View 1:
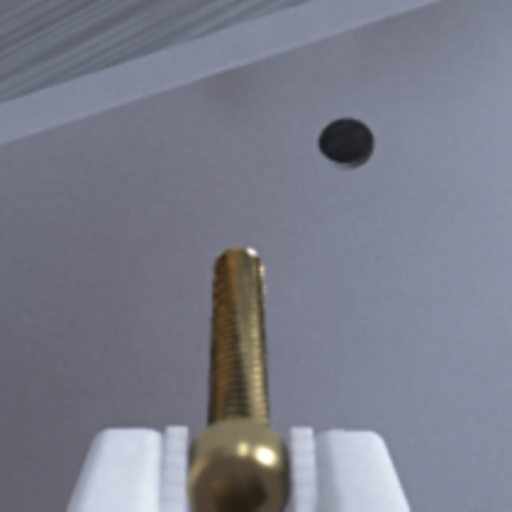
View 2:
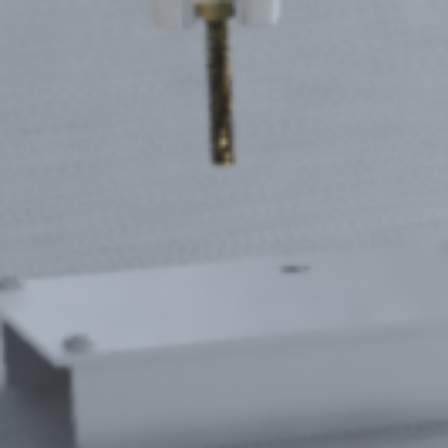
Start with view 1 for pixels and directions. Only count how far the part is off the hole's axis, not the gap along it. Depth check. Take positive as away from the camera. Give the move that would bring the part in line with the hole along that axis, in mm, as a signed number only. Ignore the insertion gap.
-1.8

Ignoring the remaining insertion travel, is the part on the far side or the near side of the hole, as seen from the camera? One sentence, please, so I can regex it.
It is on the far side.

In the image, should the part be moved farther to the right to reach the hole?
Yes

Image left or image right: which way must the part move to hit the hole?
Image right
